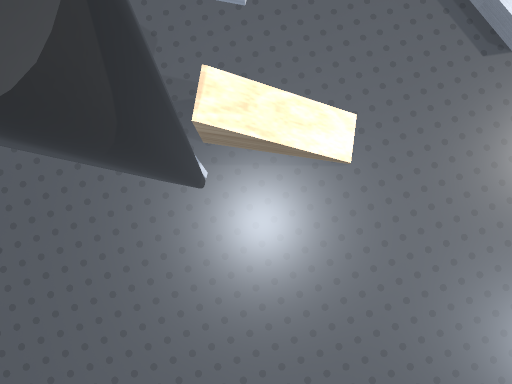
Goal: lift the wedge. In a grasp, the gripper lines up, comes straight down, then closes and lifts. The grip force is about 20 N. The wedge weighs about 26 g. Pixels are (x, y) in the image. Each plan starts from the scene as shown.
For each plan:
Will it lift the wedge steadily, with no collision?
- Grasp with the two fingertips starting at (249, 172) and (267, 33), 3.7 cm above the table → No
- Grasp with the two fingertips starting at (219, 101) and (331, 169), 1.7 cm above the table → No
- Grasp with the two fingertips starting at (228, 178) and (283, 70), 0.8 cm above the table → Yes
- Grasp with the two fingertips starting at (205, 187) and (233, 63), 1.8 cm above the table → Yes
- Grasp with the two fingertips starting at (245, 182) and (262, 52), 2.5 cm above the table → Yes
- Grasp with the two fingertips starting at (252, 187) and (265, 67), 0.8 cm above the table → Yes
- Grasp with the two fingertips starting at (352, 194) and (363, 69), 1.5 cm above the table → No
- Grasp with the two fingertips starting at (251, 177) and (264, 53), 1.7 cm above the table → Yes
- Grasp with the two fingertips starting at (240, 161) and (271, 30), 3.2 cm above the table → No
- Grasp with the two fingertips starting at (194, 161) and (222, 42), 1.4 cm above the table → Yes
